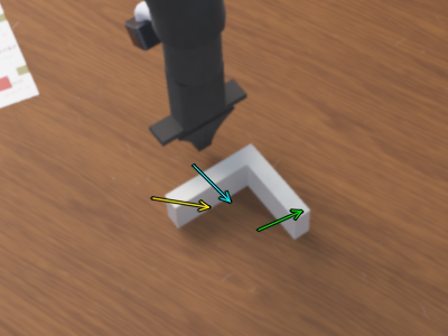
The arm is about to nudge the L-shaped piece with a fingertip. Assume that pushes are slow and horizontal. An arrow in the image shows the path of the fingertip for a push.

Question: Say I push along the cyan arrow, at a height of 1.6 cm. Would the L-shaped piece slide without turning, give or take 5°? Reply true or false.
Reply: false
